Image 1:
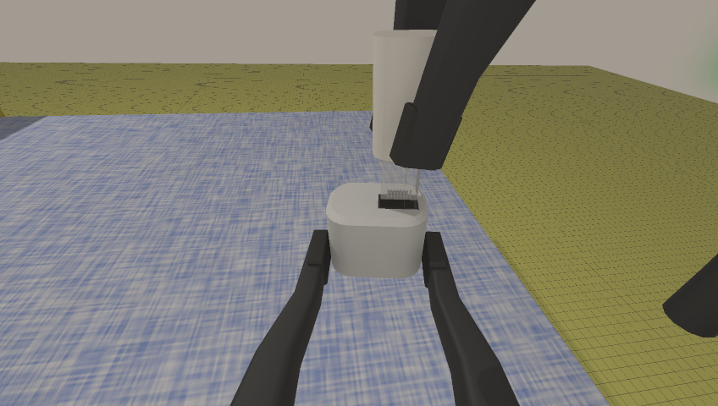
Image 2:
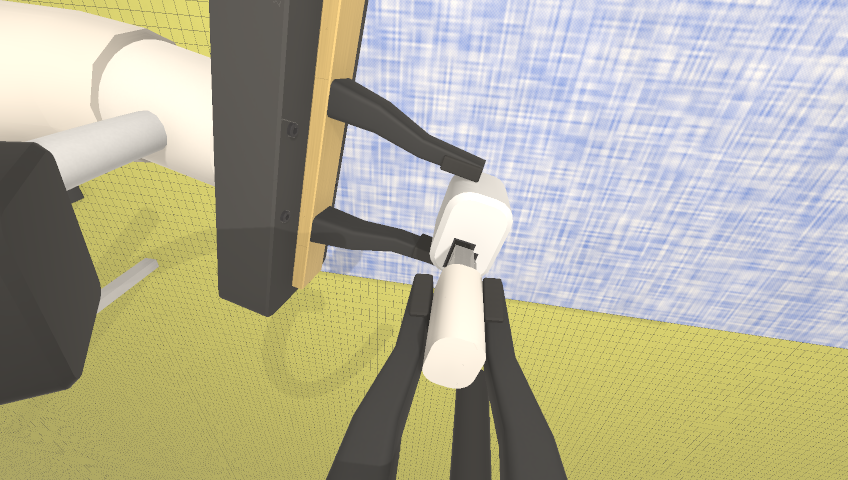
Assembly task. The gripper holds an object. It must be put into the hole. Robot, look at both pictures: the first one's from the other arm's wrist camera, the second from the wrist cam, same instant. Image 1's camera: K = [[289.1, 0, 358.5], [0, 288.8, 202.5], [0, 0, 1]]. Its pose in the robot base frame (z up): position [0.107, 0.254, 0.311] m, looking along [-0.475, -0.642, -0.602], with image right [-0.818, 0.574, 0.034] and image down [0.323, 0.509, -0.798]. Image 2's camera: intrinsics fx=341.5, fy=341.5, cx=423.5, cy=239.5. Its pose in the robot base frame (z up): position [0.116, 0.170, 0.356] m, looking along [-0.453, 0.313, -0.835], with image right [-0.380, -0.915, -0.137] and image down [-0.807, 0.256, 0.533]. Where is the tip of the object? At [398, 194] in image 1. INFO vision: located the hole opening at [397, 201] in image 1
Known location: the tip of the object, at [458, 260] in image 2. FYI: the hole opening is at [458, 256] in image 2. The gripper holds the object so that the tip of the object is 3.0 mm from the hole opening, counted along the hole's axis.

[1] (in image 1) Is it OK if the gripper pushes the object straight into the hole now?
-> Yes. It's lined up and straight, so guide it straight in.
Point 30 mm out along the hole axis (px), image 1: [404, 112]
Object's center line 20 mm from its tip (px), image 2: [457, 295]
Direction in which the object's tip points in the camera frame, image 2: [0.12, -0.49, 0.86]
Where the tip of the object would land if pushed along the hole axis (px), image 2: [459, 255]
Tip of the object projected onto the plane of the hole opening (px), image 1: [397, 201]

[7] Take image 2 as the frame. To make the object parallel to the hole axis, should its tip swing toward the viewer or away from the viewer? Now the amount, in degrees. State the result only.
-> 0°
